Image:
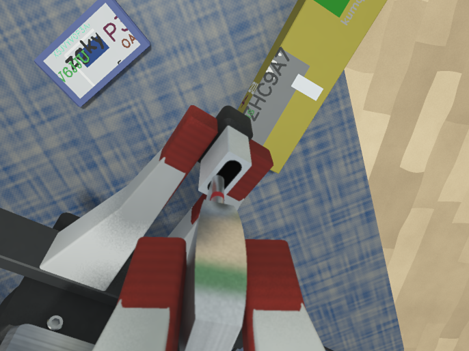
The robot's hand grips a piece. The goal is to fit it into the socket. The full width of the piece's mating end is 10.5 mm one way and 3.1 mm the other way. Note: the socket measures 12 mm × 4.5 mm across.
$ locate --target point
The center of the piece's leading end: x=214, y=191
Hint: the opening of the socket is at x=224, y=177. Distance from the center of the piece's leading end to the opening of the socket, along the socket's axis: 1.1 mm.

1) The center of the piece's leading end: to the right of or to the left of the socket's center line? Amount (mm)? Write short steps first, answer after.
Tip at x=214, y=191, socket at x=224, y=177
Gap along the axis ≈ 1.1 mm
Pushed straight in, it lands at x=214, y=188
Its miss has a component of 9.9 px to the left
Scale that way ≈ 3.89 px/mm
Offset = 9.9 / 3.89 = 2.5 mm
Answer: left, 2.5 mm
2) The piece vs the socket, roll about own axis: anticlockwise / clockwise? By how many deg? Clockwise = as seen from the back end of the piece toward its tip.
anticlockwise, 19°
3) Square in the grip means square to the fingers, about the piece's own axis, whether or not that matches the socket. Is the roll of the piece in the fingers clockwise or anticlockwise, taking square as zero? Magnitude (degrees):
clockwise, 13°
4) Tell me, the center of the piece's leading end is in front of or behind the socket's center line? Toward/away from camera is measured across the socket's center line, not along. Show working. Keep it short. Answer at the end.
Tip at x=214, y=191, socket at x=224, y=177
Gap along the axis ≈ 1.1 mm
Pushed straight in, it lands at x=214, y=188
Its miss has a component of 11.3 px away from the viewer
Scale that way ≈ 3.07 px/mm
Offset = 11.3 / 3.07 = 3.7 mm
Answer: behind
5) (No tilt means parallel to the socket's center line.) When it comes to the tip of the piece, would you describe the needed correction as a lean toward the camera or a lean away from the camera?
Toward
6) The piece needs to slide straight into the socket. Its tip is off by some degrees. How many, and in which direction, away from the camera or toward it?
7 degrees, away from the camera.
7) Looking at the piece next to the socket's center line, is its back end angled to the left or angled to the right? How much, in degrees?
0°
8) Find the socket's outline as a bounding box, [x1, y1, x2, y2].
[207, 160, 241, 193]
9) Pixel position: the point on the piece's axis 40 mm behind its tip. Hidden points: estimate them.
x=210, y=335
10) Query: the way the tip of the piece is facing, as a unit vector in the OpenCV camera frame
[0.00, -0.48, 0.88]
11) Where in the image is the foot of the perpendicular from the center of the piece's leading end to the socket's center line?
x=224, y=180
